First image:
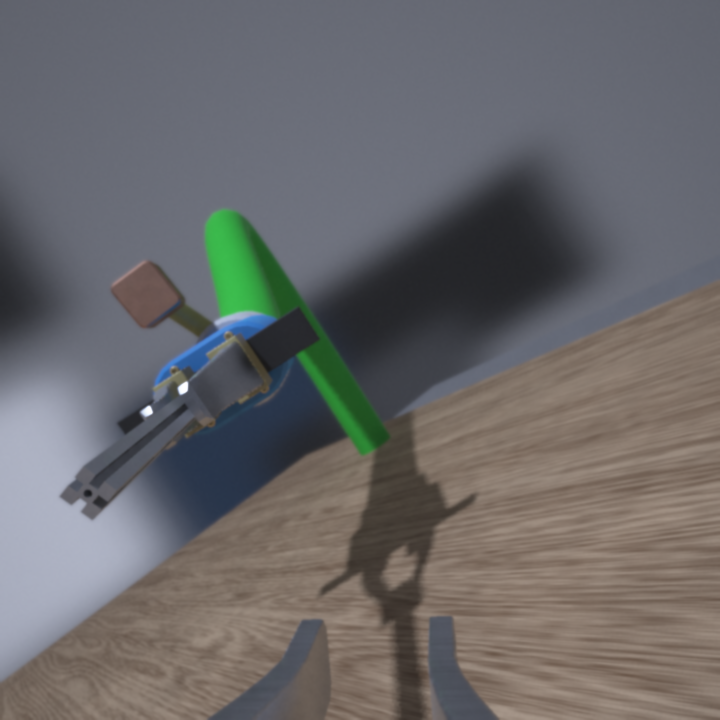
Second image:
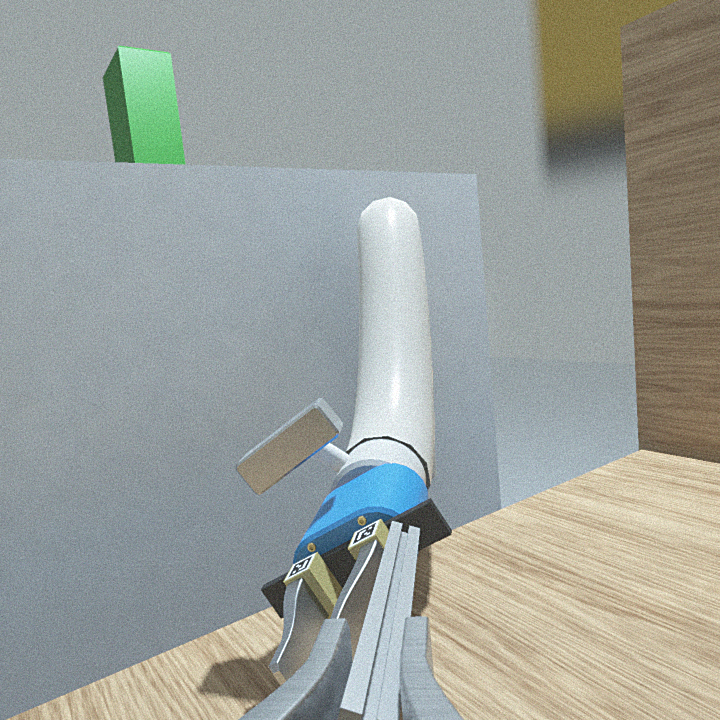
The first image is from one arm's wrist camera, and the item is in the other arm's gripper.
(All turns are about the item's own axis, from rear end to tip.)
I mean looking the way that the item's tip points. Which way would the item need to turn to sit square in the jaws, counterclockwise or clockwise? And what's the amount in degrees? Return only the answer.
Counterclockwise, 18°

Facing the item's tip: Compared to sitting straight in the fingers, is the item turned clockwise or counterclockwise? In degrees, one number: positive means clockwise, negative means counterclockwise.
-18

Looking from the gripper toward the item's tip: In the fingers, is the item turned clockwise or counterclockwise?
Clockwise
